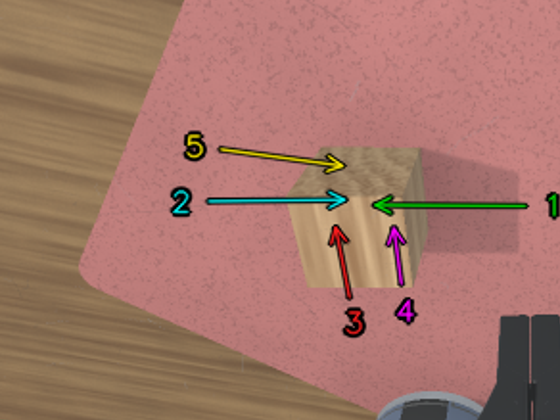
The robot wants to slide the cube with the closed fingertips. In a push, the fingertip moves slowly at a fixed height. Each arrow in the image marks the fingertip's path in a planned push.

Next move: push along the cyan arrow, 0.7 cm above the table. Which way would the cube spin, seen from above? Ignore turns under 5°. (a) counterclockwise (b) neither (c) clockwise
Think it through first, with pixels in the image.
The push goes from (208, 201) to (344, 199).
In the image, it goes mostly right.
The center of mass is at (365, 215). Projected to the push's height, it's at (373, 199).
The push's line passes through the center of mass.
Pushing right, through the center of mass, slides it with almost no turn.
Answer: b
